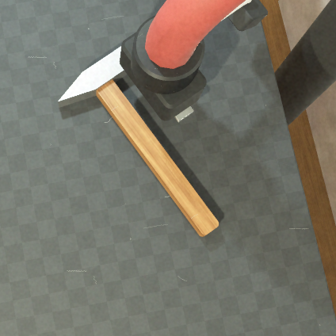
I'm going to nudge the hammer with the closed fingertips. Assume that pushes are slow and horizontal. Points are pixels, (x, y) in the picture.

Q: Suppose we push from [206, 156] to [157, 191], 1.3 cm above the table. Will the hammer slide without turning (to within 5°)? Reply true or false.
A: false
